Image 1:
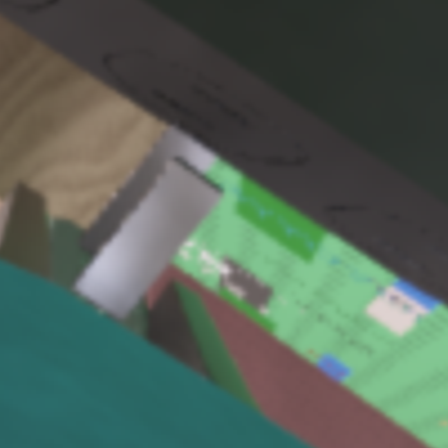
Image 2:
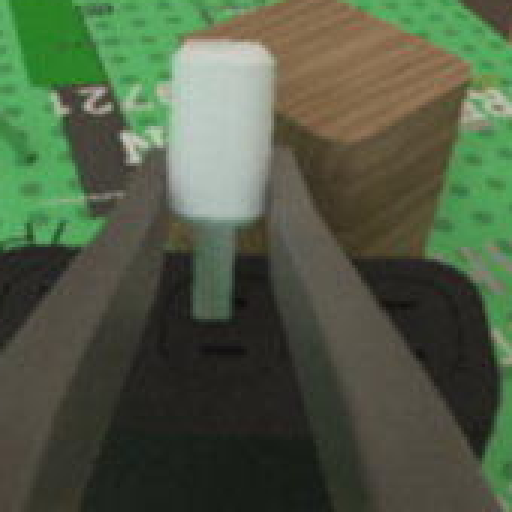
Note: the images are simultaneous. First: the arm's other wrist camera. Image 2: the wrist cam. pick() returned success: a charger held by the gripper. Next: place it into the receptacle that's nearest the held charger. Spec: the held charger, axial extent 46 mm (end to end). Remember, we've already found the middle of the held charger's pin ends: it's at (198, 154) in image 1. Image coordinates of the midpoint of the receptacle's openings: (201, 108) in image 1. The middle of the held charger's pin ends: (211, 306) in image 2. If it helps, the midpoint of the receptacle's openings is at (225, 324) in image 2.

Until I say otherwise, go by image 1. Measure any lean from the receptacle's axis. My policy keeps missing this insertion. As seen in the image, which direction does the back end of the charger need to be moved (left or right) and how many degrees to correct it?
Right, 7.8 degrees
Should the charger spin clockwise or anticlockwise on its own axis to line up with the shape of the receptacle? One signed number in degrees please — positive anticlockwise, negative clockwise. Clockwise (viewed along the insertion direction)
-3.3
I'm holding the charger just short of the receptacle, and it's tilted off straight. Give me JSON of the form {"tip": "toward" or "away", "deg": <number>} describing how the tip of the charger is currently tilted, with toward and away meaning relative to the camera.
{"tip": "toward", "deg": 22.6}
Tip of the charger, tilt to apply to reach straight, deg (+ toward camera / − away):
-22.6°
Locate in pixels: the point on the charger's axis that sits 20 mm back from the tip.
(88, 291)
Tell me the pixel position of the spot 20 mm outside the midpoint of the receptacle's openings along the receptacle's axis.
(106, 267)
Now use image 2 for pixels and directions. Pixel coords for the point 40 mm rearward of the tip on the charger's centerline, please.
(222, 82)
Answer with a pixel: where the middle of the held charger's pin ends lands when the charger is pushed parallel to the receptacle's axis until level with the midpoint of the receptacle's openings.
(211, 323)
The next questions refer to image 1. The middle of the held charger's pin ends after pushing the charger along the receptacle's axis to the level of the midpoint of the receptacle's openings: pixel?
(219, 120)
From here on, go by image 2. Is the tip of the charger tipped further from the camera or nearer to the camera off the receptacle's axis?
nearer
